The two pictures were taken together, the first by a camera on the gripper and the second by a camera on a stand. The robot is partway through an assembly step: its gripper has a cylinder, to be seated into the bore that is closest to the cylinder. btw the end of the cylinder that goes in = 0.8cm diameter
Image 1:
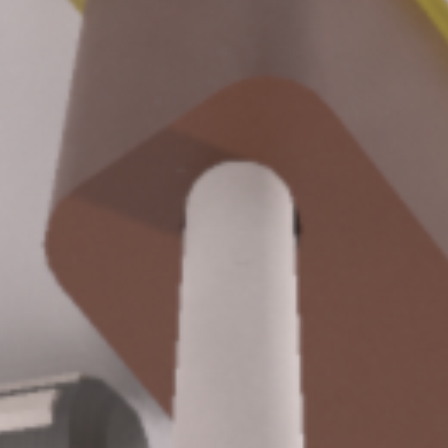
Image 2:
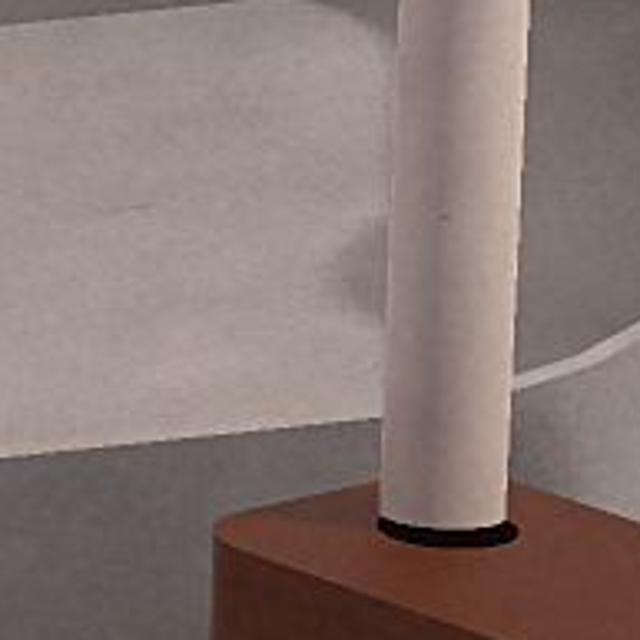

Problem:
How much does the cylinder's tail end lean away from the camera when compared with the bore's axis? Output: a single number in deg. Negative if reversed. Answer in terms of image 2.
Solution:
4
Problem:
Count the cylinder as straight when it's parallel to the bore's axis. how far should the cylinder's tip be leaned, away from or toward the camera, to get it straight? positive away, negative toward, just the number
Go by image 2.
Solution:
+4°
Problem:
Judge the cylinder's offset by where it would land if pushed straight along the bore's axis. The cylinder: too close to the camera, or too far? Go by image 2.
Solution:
Too far
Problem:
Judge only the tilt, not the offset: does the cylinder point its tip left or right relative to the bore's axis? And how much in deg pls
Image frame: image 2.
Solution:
Right, 1°
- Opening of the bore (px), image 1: (241, 229)
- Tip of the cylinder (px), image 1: (239, 211)
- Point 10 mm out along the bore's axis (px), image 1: (240, 289)
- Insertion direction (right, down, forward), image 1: [-0.03, -0.32, 0.95]
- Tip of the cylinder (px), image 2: (442, 514)
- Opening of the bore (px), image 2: (448, 528)
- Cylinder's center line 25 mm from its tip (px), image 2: (458, 124)
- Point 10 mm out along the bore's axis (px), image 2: (456, 376)
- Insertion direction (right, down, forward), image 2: [-0.09, 0.94, 0.34]
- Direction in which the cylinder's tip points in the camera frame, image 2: [-0.08, 0.96, 0.28]
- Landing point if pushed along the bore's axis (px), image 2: (441, 520)
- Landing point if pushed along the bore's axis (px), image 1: (239, 208)
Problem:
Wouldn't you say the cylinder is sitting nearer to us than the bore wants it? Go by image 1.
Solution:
Yes
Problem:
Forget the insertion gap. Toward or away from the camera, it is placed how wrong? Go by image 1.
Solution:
Too much toward the camera
